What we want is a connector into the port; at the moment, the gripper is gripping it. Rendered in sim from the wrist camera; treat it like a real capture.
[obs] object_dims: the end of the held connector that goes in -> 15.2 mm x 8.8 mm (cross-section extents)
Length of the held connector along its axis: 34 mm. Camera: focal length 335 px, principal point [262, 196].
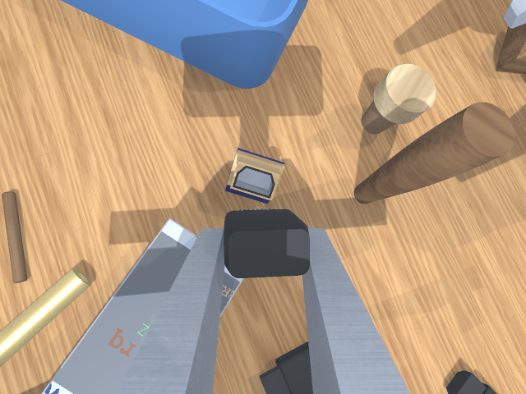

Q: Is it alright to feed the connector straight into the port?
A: Not yet. Swing the connector's rear end 5 degrees left and 10 degrees toward the bottom of the picture, pivoting on its tip. Roll it 18 degrees clockwise, as seen from its rear end. Shift the connector 1.3 mm left and 1.6 mm toward the top of the picture. Then guide it straight in.

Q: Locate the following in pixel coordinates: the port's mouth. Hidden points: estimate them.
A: [255, 181]

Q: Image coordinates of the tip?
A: [257, 222]

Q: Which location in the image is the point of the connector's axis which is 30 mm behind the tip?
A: [267, 248]

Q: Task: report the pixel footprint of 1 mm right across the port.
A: 2.3

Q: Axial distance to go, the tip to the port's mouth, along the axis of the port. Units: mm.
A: Hard to tell when looking along the axis: probably 32 to 48 mm. A side view would settle it.

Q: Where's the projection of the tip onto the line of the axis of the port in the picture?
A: [252, 218]

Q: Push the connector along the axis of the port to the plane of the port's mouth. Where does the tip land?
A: [258, 184]
